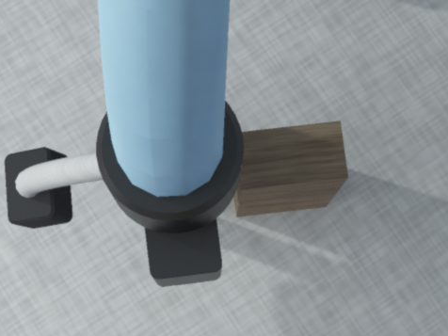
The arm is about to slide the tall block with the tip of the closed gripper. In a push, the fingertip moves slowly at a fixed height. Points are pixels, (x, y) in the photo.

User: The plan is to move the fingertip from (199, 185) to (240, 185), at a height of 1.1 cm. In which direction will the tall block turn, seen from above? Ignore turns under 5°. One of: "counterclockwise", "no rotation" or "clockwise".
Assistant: no rotation
